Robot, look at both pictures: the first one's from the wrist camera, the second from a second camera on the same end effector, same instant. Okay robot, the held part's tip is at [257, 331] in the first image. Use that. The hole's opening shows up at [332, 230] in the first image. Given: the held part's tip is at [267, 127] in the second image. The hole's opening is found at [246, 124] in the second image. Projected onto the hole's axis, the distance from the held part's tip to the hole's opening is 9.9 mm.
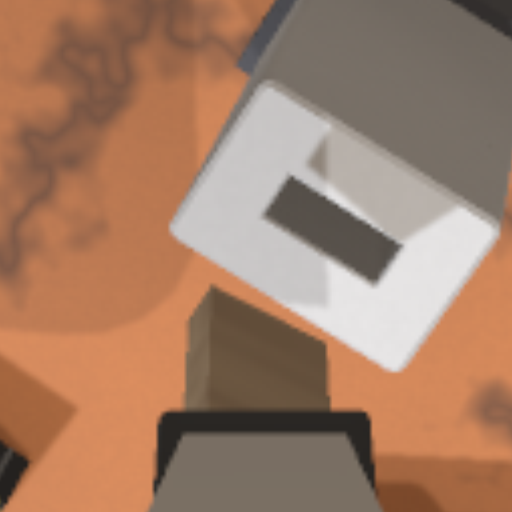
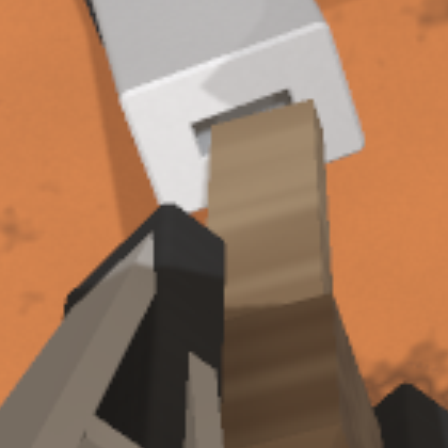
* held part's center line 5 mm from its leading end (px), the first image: [257, 372]
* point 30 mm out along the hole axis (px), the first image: [262, 425]
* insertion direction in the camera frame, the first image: [0.15, -0.35, 0.92]
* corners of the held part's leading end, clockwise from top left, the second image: [211, 125], [312, 98], [323, 130], [222, 156]
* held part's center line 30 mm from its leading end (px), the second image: [269, 360]
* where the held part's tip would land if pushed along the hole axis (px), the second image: [244, 73]
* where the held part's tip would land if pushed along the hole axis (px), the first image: [280, 273]
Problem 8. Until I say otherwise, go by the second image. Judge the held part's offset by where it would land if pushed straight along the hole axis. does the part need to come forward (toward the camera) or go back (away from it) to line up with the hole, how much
back, 4 mm
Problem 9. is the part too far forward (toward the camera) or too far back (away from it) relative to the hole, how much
too far forward, 4 mm
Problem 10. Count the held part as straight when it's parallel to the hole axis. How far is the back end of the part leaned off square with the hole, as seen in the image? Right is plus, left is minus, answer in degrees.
-11°
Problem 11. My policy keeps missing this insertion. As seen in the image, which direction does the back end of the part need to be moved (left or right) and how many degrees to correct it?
Right, 11 degrees
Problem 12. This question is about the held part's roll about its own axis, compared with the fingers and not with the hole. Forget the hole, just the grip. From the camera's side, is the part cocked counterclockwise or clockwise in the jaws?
clockwise
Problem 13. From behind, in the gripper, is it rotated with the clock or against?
with
